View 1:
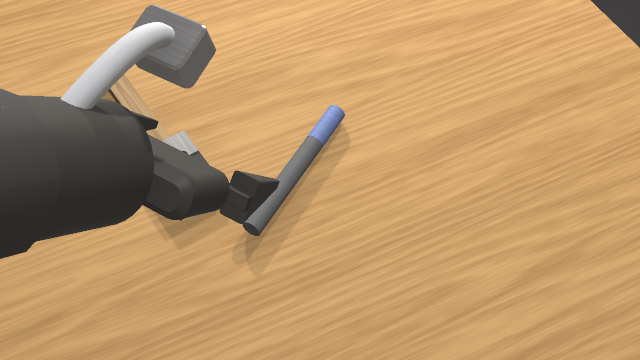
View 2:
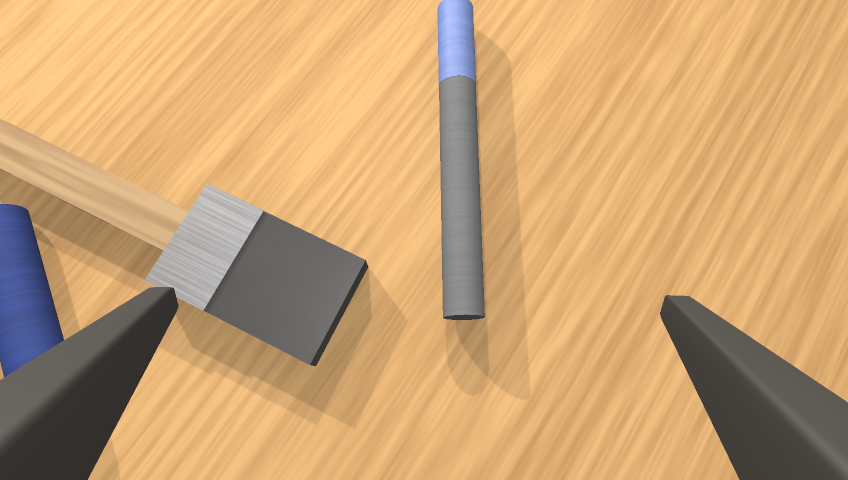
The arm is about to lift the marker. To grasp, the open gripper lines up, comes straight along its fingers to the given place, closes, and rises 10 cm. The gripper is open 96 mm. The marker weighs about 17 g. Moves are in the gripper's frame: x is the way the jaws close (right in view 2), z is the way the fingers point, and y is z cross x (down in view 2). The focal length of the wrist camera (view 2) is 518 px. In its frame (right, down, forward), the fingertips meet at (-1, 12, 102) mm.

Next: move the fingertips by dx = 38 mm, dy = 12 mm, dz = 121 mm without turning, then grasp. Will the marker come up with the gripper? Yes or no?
Yes

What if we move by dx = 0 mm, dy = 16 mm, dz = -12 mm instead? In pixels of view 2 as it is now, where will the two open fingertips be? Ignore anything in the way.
(169, 401) and (666, 409)

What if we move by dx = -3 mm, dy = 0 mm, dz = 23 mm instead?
(204, 239) and (610, 246)

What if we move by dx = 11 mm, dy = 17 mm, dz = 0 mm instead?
(244, 362) and (694, 369)
